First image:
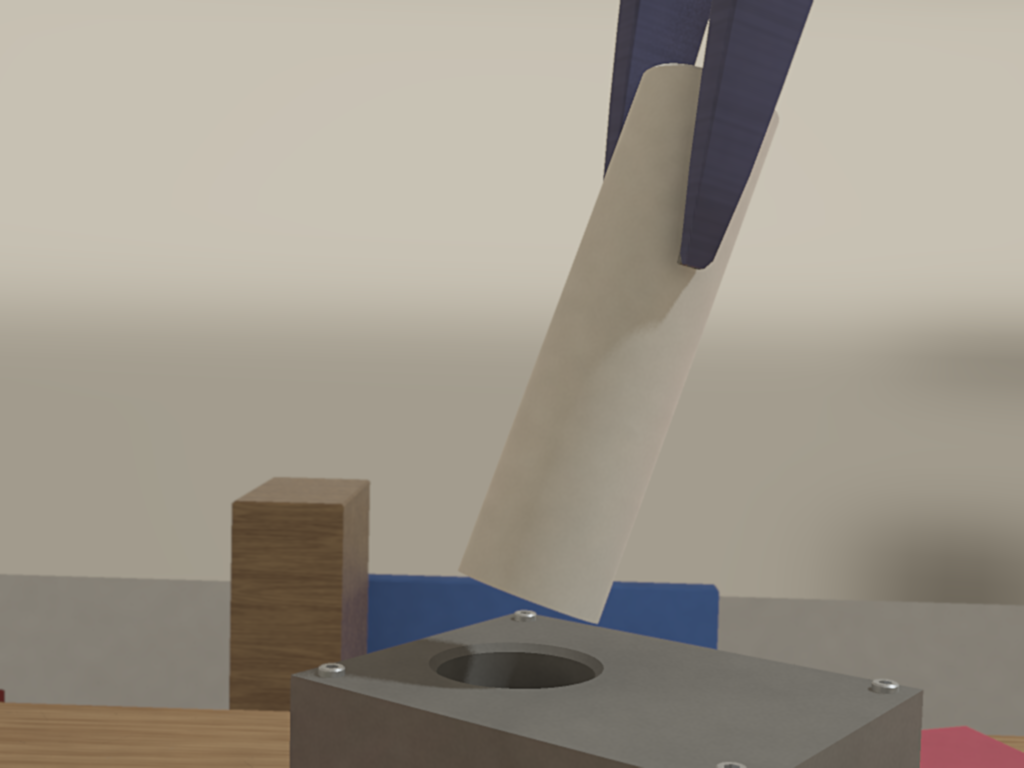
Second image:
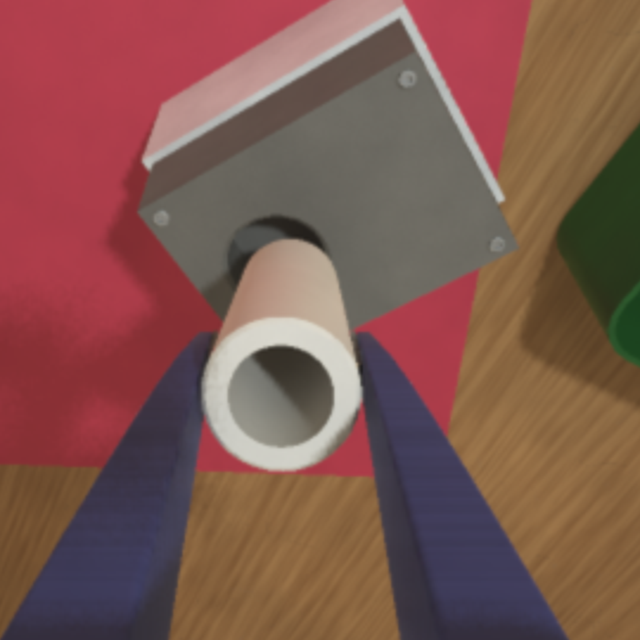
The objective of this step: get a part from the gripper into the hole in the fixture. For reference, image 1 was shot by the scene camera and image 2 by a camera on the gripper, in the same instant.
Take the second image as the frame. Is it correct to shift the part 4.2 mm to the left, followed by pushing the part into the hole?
No. Swing the part's back end 21° away from the viewer, pivoting on its tip. Then make that move, and guide it straight in.
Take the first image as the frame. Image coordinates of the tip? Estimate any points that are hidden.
(527, 596)
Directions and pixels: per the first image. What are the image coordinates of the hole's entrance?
(516, 664)
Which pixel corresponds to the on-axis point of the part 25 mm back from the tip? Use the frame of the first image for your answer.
(571, 477)
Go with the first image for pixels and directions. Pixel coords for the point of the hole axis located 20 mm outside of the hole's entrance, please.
(518, 565)
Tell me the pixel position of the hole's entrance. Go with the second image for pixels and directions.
(276, 263)
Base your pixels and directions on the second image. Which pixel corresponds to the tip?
(289, 286)
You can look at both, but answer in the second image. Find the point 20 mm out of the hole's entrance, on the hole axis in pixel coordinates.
(276, 296)
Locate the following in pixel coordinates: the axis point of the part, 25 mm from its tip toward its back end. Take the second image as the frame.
(288, 303)
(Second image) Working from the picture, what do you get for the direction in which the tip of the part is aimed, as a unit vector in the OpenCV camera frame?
[0.02, -0.18, 0.98]
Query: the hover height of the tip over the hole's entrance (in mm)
14.6
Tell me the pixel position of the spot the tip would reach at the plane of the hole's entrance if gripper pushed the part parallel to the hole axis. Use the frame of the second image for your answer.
(289, 262)
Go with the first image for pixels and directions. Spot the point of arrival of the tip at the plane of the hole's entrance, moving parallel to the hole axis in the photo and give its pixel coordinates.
(525, 669)
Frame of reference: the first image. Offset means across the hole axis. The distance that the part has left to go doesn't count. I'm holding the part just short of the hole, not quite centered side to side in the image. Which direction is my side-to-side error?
Rightward.
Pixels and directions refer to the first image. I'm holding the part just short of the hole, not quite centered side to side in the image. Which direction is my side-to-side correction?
Leftward.
